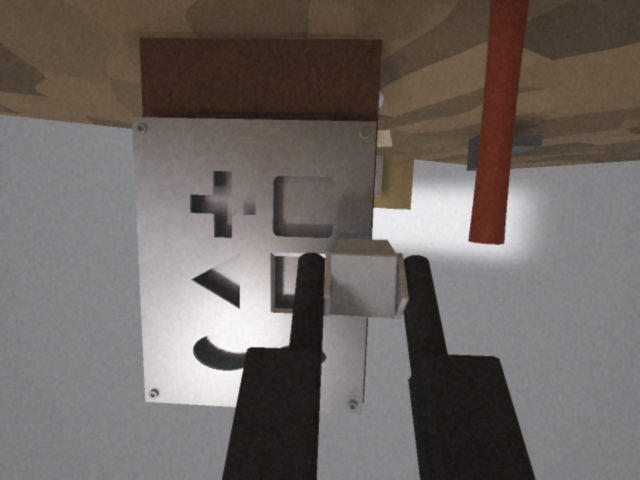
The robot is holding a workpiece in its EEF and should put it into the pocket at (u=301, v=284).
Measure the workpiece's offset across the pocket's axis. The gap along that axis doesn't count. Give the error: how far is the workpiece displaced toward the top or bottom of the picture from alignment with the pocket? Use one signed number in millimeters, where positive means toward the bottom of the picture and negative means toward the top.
-13.7 mm

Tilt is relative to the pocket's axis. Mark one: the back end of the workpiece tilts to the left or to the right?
left

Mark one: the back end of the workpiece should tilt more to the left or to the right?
right

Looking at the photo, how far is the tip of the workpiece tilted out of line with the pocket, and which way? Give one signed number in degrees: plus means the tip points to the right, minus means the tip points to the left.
4.5°

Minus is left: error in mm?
31.4 mm
